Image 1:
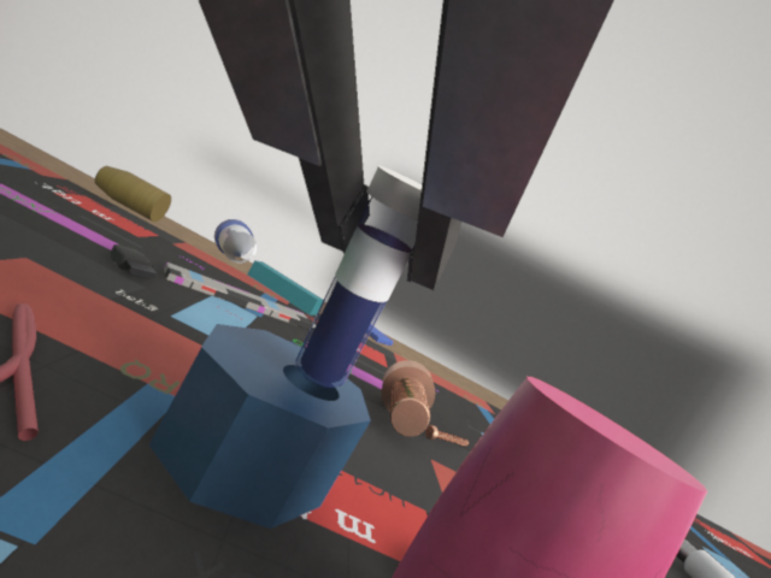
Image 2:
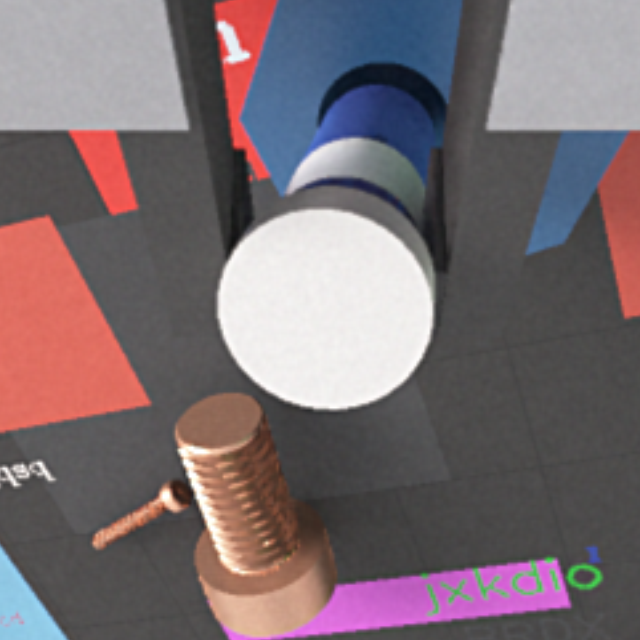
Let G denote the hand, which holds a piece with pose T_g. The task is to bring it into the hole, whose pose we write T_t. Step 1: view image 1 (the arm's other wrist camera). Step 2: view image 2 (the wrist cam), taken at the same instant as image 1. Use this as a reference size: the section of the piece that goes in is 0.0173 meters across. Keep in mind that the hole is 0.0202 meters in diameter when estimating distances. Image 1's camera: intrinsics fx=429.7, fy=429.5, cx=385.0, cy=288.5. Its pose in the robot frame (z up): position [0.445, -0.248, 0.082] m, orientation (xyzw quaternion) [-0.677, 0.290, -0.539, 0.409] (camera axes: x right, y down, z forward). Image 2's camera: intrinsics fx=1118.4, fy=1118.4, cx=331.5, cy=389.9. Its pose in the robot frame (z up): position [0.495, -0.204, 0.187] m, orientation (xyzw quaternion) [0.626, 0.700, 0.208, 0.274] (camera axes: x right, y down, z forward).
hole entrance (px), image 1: [311, 382]
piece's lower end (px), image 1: [320, 371]
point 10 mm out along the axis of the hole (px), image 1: [326, 355]
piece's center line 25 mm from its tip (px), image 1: [352, 306]
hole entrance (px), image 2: [383, 125]
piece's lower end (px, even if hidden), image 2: [377, 142]
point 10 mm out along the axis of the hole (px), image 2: [377, 157]
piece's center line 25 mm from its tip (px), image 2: [362, 191]
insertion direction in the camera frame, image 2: [0.12, -0.64, 0.76]
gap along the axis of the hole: 4 mm
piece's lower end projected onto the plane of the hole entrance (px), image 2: [380, 130]
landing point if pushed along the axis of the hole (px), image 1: [313, 382]
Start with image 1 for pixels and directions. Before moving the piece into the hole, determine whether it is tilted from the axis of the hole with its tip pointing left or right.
right
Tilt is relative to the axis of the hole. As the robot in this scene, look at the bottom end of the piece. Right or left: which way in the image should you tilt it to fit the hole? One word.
left
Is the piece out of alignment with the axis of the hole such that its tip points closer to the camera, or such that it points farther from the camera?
farther
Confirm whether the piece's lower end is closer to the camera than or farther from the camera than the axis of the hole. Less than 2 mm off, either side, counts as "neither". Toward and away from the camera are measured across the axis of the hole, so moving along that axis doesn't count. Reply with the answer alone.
neither
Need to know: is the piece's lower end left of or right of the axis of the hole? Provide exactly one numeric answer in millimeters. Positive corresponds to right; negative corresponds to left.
1
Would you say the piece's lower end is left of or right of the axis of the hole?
right
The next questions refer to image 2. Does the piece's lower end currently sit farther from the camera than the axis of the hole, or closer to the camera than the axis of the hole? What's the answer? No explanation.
farther
